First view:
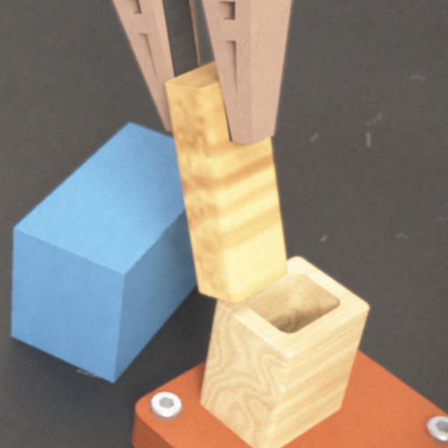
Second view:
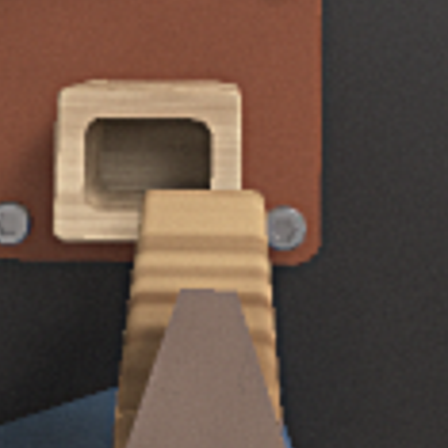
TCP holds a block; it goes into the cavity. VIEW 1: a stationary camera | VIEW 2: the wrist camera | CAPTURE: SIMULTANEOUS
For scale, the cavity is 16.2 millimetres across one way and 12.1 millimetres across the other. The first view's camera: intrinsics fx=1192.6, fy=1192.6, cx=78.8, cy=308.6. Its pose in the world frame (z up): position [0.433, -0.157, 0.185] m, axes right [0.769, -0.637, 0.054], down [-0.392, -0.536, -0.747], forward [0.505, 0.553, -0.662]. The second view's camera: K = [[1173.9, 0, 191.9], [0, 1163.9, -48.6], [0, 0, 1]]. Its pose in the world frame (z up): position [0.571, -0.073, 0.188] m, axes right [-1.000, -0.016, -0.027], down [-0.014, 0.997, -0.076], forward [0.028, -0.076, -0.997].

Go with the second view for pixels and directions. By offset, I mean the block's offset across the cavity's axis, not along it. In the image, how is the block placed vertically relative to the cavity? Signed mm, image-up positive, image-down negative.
-7 mm
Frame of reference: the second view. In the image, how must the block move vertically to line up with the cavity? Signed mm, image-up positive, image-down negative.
+7 mm
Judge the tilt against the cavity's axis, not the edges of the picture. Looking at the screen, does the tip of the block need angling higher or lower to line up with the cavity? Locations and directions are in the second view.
Lower
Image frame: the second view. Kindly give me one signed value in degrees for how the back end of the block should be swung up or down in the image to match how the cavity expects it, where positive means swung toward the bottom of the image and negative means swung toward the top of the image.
-21°
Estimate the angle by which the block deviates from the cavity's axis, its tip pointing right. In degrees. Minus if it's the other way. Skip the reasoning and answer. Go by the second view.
0
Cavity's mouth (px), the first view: (293, 302)
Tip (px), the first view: (243, 282)
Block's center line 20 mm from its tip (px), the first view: (229, 183)
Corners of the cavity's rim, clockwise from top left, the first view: (241, 302), (299, 270), (345, 303), (287, 337)
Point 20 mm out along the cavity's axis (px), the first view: (312, 219)
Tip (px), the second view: (202, 228)
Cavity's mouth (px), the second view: (147, 165)
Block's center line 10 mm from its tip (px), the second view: (201, 273)
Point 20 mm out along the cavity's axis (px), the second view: (135, 184)
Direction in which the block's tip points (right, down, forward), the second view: [0.02, -0.29, 0.96]
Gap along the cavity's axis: 4 mm
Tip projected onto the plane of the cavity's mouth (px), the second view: (203, 223)
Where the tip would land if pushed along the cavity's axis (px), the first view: (240, 297)
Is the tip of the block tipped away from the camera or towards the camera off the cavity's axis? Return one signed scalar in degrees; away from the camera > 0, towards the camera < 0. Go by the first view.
-12
